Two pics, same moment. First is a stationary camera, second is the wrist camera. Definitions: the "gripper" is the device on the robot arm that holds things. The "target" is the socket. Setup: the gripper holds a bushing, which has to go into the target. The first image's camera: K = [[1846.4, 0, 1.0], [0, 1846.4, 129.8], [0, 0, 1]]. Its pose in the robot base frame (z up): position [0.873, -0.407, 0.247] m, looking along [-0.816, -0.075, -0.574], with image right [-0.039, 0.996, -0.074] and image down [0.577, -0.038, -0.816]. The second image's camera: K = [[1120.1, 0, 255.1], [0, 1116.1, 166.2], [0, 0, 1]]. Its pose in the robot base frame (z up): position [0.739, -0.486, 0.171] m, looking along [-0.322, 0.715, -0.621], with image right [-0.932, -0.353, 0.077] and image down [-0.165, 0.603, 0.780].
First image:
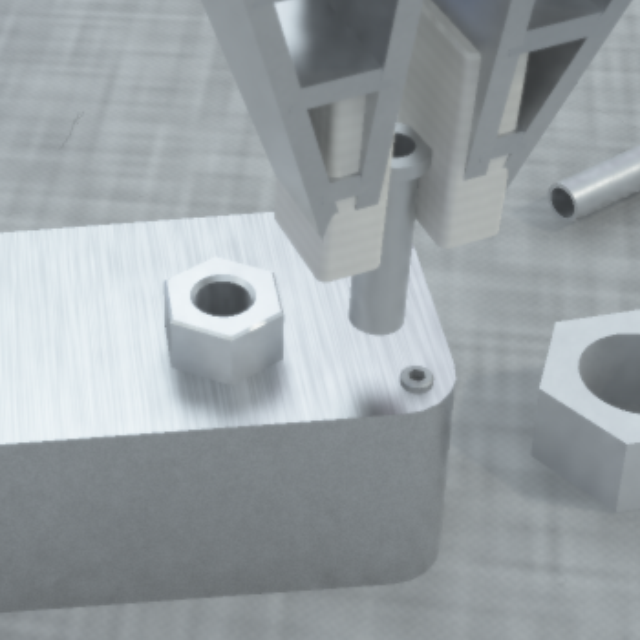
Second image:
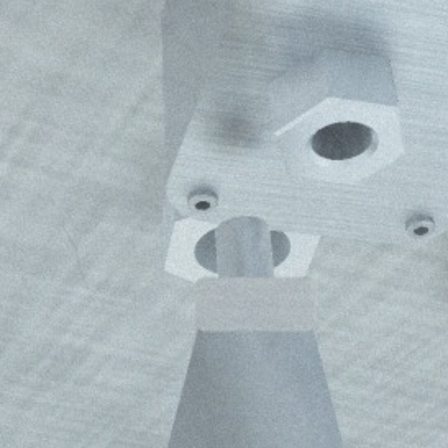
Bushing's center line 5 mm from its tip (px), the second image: (245,264)
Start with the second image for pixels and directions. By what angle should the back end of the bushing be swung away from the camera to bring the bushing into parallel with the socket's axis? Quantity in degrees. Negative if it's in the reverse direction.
-2
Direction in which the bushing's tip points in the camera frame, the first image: [0.04, 0.82, 0.56]
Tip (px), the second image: (242,231)
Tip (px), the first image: (376,317)
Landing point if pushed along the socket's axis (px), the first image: (376,318)
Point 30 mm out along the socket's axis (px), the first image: (221,107)
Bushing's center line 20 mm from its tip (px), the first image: (388,191)
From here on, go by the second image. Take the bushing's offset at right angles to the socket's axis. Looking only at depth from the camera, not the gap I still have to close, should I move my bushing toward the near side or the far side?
Toward the near side.
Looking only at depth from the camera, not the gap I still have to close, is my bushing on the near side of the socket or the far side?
It's on the far side.
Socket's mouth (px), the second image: (342,145)
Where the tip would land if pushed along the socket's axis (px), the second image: (242,229)
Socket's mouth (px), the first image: (222,295)
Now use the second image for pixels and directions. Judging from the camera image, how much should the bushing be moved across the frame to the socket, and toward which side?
13.5 mm toward the right
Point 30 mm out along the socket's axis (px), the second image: (379,371)
